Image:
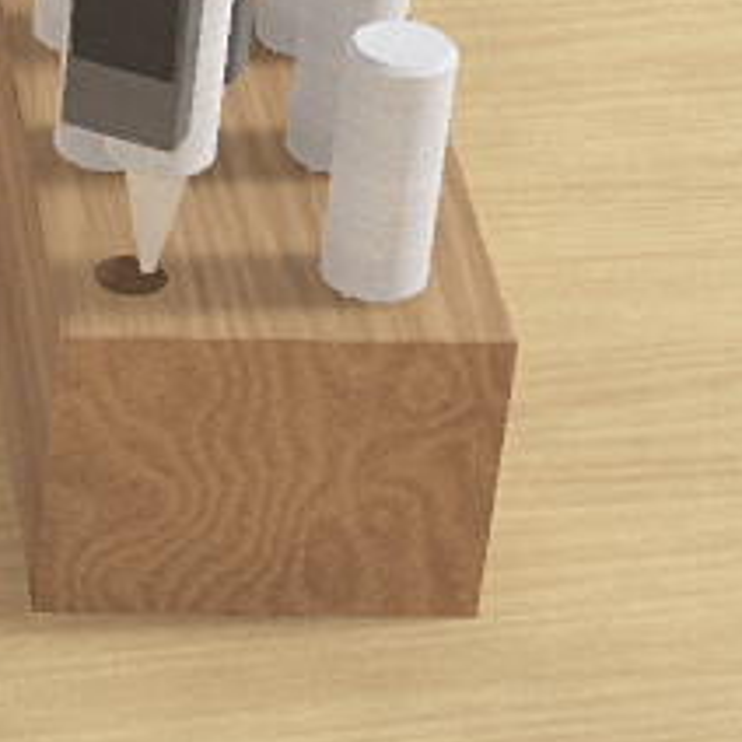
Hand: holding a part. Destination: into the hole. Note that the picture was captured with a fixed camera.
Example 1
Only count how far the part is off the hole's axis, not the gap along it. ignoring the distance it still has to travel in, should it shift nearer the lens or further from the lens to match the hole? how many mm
further from the lens, 2.6 mm
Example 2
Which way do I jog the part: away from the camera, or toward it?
away
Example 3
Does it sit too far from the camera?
No.
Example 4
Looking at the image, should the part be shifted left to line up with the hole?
Yes
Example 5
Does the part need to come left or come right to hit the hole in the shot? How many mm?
Left, 2.1 mm
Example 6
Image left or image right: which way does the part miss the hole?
Image right
